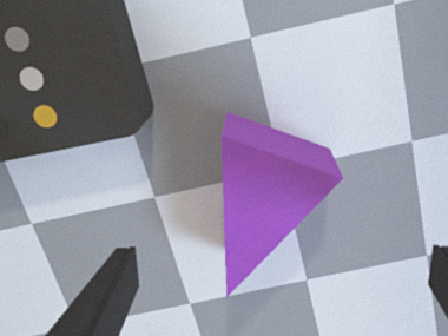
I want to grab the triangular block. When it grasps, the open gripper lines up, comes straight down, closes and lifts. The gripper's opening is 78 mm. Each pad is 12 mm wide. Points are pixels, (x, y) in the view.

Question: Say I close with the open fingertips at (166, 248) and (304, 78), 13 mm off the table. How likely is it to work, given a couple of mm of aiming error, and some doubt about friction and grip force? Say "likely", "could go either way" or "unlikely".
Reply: could go either way
